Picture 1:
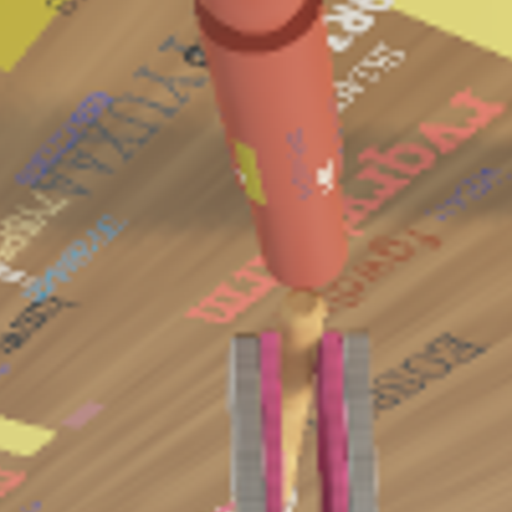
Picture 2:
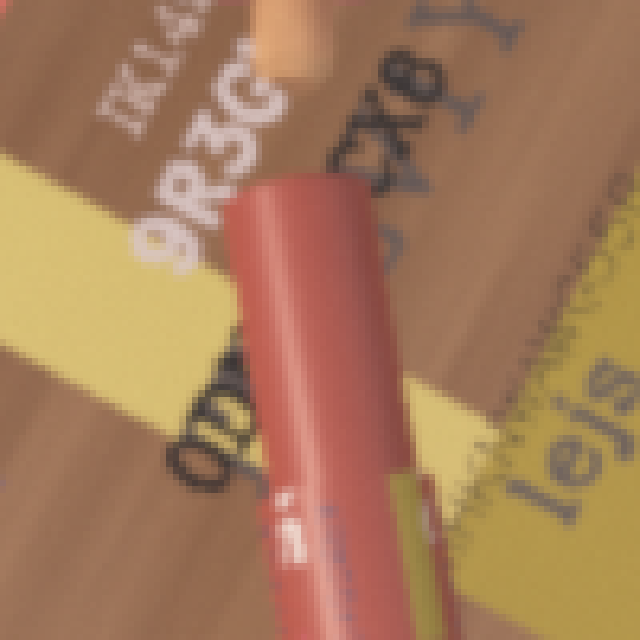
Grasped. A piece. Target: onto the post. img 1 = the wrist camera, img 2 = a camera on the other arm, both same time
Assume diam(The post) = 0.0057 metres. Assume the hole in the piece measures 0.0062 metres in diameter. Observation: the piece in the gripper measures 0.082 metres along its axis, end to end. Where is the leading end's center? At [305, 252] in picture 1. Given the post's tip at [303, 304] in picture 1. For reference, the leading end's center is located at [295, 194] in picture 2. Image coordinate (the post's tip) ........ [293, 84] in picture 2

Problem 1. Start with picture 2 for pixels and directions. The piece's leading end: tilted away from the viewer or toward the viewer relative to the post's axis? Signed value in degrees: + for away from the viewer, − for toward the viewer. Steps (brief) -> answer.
If it were straight, the piece would be seen about 73° from end-on
It's seen about 75° from end-on
Its rear end leans 75 - 73 = 2° away from the viewer, so its leading end points toward the viewer
So: -2
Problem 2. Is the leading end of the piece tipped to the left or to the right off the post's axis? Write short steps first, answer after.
Leading end at [295, 194]
30 mm back along its center line: [367, 613]
If it were straight, that would be at [298, 618]
The difference has a component of 69.3 px to the right
At about 14.53 px/mm, that's 69.3 / 14.53 = 4.8 mm
Its rear end leans asin(4.8 / 30) = 9° that way, so its leading end points to the left
So: left
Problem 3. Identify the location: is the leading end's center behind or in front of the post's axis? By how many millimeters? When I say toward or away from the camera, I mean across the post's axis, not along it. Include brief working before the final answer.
Picture 2: leading end at [295, 194], post at [293, 84]
Picture 1: leading end at [305, 252], post at [303, 304]
Let g be the gap along the axis, d the offset away from picture 2's camera, and s the offset to the right in picture 2
s ≈ 0.1 mm
In picture 2 it looks 7.6 mm out along the axis: 0.94 g + 0.34 d = 7.6
In picture 1 it looks 6.3 mm out along the axis: 0.44 g + 0.88 d - 0.17 s = 6.3
Solving: g = 6.7 mm, d = 3.8 mm
So: behind, 3.8 mm
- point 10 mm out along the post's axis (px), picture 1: [309, 267]
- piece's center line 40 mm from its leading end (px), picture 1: [269, 62]
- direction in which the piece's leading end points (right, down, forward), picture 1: [0.11, 0.41, 0.91]
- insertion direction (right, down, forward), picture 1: [-0.05, 0.39, 0.92]
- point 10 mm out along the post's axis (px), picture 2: [294, 224]
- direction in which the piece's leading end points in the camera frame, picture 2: [-0.17, -0.98, 0.09]
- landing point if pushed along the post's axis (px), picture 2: [294, 102]
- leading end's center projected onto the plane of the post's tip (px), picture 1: [301, 277]
